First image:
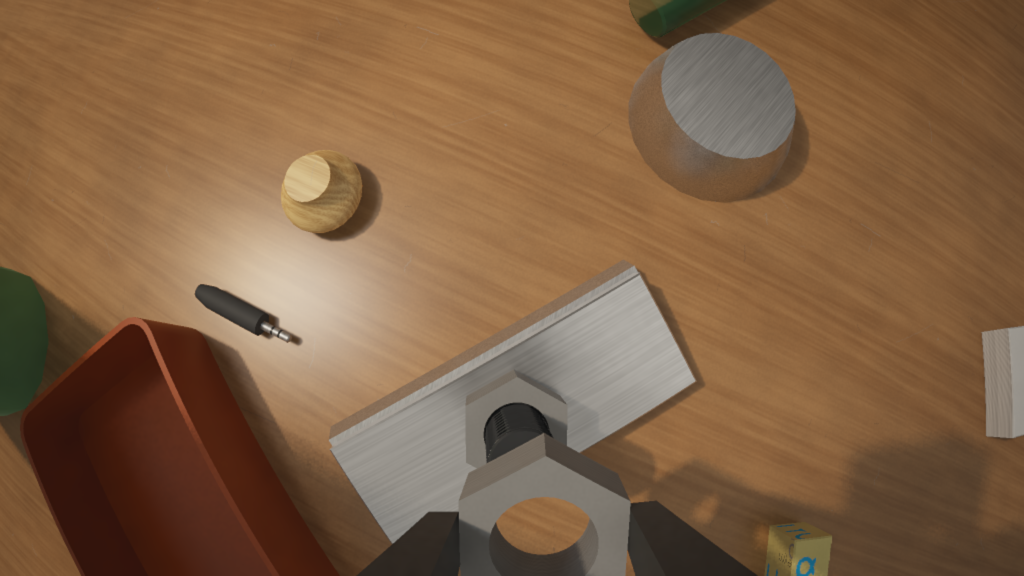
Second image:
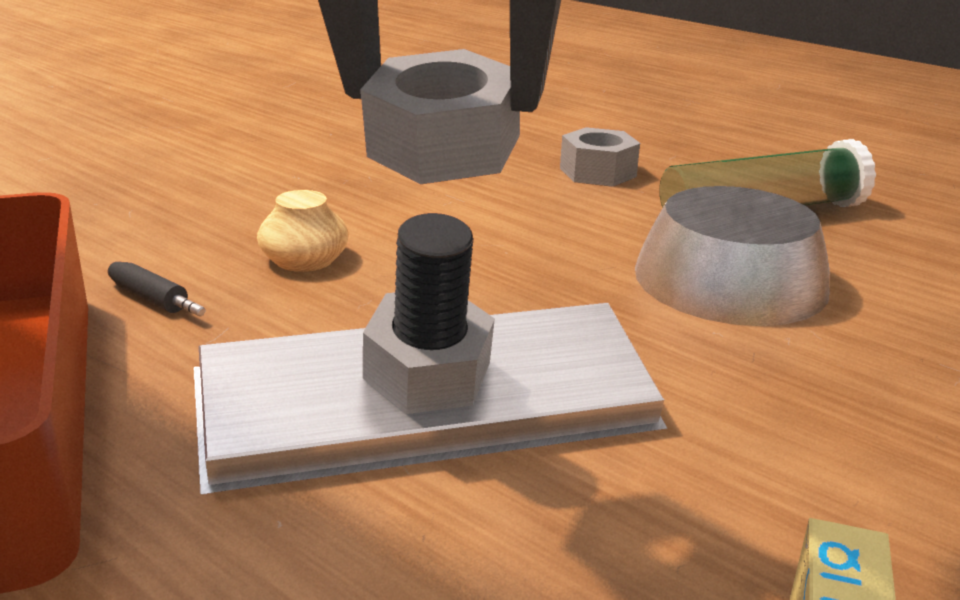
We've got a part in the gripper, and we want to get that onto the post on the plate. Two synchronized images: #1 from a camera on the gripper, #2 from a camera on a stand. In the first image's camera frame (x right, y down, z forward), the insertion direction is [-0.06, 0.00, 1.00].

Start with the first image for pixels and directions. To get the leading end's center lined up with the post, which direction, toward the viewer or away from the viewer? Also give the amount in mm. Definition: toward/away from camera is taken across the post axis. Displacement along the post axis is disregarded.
3.4 mm toward
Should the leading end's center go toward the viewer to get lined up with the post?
Yes
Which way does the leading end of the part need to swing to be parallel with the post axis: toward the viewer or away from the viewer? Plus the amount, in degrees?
2 deg toward
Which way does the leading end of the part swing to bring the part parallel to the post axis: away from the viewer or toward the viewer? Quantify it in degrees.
2 deg toward
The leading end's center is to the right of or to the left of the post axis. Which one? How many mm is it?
0.9 mm right
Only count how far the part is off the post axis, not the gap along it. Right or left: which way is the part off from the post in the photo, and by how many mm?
Right, 0.9 mm
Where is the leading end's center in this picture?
[542, 513]
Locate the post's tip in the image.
[524, 464]
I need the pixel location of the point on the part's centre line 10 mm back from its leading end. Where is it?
[543, 531]
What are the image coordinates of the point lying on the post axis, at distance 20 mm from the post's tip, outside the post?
[531, 490]
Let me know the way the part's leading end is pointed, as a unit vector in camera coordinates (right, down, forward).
[0.04, 0.00, 1.00]
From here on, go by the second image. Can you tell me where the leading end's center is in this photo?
[444, 147]
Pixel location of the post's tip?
[435, 232]
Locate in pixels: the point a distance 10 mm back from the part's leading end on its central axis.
[442, 108]
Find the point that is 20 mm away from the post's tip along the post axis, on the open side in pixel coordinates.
[439, 163]
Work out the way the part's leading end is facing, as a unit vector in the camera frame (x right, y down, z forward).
[0.02, 0.81, 0.59]
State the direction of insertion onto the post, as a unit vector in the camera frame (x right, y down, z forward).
[-0.08, 0.79, 0.61]
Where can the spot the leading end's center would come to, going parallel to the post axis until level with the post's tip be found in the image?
[438, 240]
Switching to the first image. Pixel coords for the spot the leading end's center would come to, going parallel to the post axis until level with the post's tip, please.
[531, 474]
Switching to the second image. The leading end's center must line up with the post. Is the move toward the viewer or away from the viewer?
Away
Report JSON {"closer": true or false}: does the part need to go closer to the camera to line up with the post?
{"closer": false}
